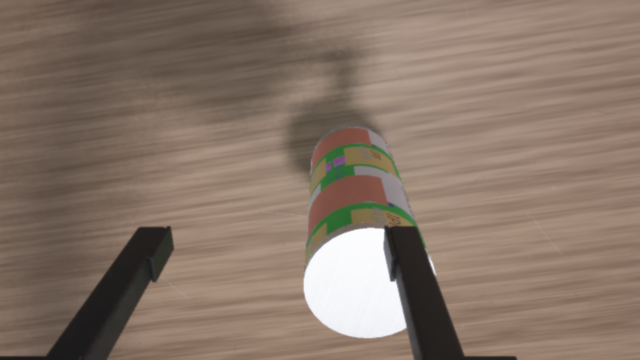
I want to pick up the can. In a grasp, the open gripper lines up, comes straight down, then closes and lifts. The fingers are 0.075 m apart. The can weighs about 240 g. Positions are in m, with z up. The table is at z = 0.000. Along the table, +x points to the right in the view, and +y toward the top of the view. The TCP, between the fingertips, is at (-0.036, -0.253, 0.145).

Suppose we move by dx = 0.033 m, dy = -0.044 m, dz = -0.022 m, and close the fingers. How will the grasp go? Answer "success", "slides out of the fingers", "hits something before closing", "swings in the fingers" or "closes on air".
success

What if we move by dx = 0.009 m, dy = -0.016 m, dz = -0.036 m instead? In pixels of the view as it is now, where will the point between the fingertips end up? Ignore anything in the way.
(307, 226)

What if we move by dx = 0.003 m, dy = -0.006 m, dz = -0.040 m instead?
(293, 202)
